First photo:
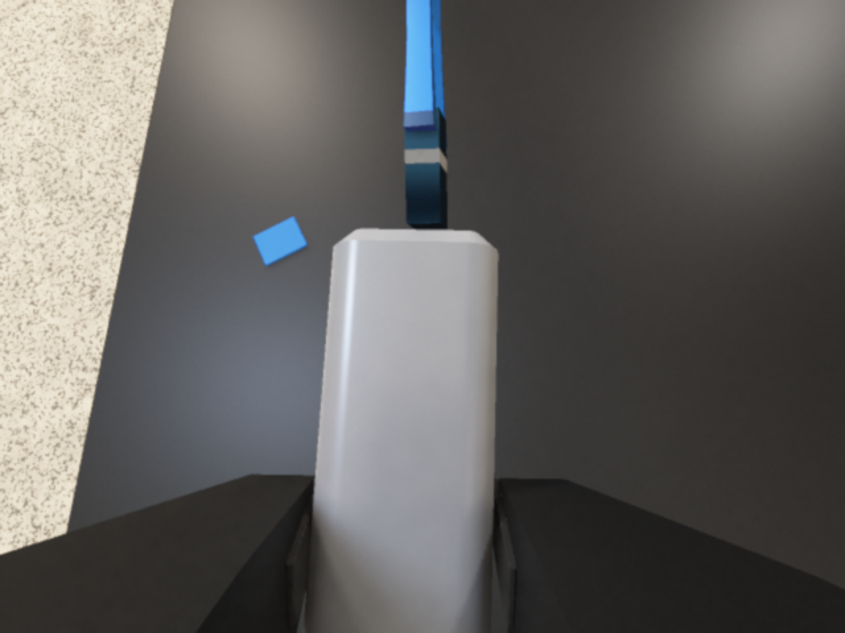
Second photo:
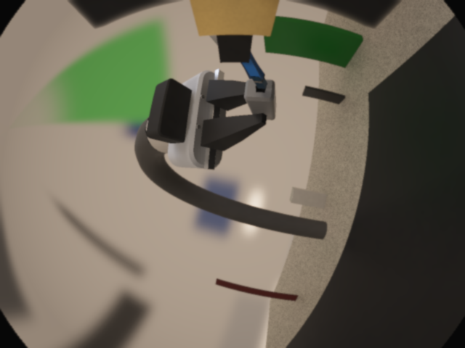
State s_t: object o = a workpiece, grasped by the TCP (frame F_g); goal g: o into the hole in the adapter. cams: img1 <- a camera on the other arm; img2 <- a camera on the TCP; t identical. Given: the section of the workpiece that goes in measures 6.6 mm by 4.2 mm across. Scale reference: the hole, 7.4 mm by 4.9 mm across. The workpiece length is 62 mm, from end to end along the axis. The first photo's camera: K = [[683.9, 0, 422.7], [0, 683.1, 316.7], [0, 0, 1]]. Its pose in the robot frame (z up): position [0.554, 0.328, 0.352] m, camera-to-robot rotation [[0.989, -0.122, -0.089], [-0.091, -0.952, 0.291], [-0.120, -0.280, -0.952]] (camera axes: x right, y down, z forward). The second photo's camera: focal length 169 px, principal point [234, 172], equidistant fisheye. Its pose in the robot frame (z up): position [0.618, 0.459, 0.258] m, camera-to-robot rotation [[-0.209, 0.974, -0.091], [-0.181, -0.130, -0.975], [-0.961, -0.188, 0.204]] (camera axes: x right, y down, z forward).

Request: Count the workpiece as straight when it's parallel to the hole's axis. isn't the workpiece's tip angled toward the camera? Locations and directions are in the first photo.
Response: no
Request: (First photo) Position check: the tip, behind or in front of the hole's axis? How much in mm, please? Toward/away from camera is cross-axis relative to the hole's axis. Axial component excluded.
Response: behind, 1.7 mm
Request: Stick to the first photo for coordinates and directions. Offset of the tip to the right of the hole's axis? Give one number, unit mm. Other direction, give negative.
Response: 0.1
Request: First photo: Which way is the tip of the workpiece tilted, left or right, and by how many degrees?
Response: Right, 3 degrees
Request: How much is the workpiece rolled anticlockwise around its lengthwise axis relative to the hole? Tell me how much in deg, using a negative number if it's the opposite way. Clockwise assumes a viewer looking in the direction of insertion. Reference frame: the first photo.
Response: -8
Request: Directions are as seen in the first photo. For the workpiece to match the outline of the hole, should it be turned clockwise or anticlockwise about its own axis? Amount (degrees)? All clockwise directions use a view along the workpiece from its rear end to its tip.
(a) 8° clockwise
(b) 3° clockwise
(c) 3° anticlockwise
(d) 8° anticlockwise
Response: d
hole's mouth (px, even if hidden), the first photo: [425, 257]
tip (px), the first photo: [428, 227]
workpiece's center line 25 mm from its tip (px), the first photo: [424, 36]
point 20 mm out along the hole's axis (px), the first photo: [432, 112]
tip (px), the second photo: [262, 86]
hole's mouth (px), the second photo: [260, 89]
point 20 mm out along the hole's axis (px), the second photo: [256, 74]
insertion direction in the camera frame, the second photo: [0.25, 0.00, 0.97]
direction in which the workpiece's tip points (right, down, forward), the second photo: [0.42, 0.07, 0.90]
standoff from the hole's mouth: 4.7 mm
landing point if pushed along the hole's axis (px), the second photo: [263, 89]
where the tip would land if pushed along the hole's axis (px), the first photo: [426, 262]
